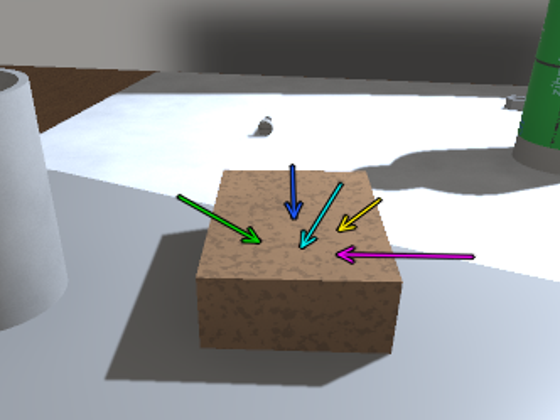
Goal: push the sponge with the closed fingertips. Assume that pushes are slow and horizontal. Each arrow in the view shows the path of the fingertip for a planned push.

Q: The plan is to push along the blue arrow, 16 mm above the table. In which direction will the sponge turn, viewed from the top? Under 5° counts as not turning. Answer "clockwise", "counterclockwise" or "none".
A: none

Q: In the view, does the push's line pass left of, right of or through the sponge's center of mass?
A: Through it

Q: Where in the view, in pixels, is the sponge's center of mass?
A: (294, 247)

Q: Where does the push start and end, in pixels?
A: From (292, 166) to (294, 217)
